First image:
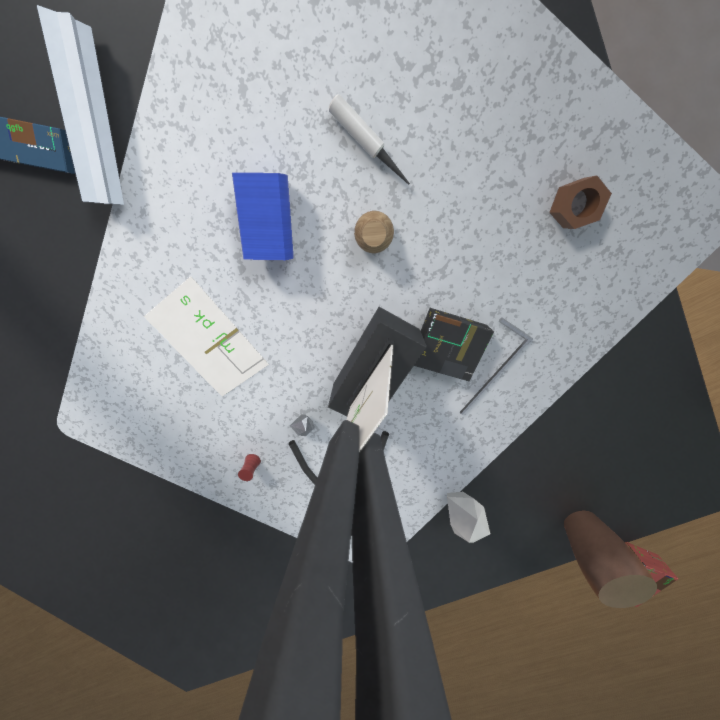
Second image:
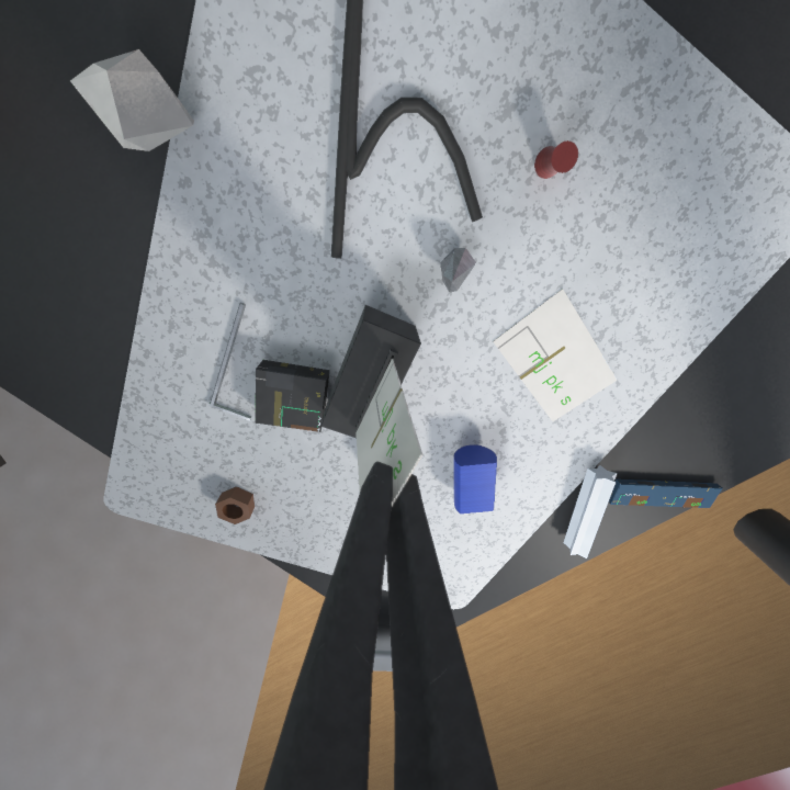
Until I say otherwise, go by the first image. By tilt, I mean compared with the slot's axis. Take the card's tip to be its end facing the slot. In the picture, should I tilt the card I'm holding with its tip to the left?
Yes

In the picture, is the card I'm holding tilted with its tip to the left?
No

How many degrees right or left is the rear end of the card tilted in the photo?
5° left.

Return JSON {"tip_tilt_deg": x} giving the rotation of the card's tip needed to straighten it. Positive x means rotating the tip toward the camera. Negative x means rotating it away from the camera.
{"tip_tilt_deg": 3}

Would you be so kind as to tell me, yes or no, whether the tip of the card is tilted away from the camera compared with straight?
Yes

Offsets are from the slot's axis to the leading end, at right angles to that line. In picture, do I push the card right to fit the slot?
No

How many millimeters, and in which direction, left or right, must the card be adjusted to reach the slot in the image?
1 mm, left

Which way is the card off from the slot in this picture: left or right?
right
